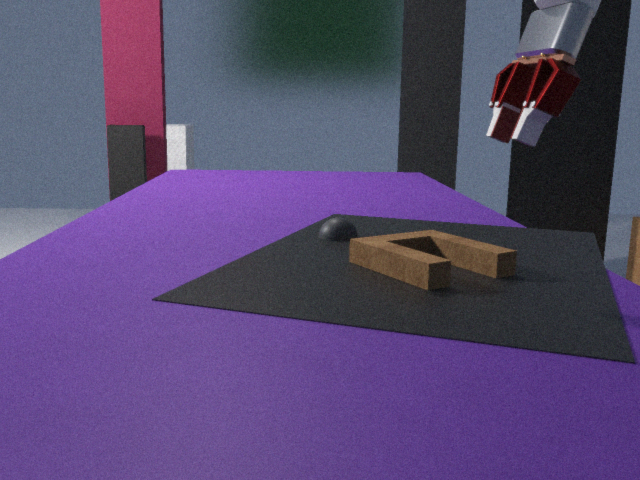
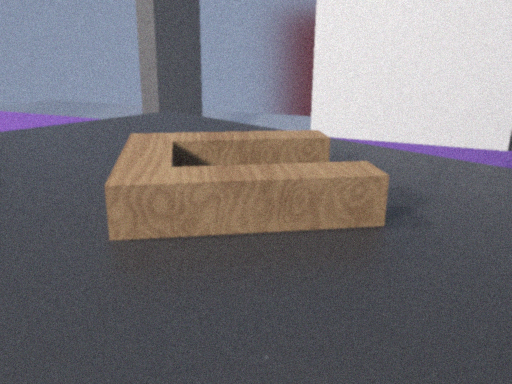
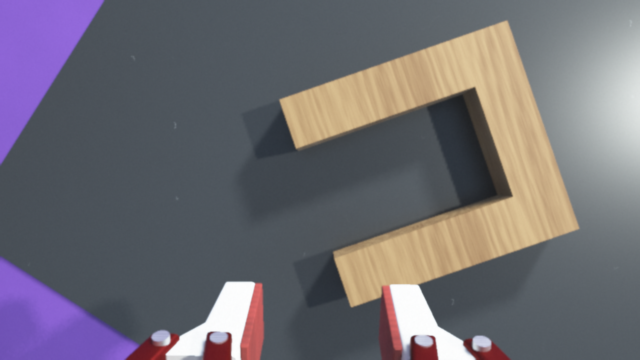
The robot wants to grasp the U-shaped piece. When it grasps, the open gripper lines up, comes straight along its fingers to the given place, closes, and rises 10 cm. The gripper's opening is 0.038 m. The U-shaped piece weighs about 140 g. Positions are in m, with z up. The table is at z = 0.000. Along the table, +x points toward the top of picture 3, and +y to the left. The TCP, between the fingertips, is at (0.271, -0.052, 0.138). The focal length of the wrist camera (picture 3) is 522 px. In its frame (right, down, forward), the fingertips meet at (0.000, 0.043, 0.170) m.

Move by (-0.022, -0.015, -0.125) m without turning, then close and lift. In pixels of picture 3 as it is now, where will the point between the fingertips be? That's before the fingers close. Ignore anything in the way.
(349, 293)

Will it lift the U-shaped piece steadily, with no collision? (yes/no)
no

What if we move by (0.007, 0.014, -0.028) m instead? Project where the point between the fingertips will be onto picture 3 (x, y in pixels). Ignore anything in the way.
(284, 273)

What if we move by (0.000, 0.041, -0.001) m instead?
(196, 310)
